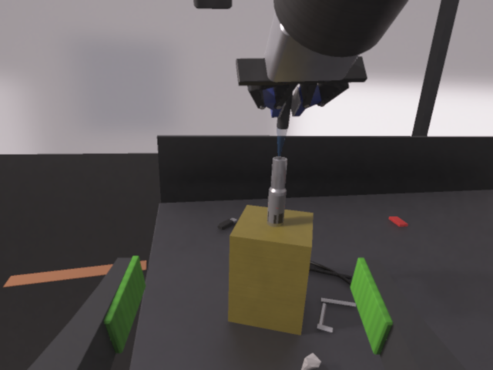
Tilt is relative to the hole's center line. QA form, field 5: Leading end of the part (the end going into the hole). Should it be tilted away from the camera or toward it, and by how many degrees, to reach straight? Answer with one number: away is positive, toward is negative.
-9.7°
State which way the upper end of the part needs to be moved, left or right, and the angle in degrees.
Left, 2.3 degrees
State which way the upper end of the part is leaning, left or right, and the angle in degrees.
Right, 2.3 degrees
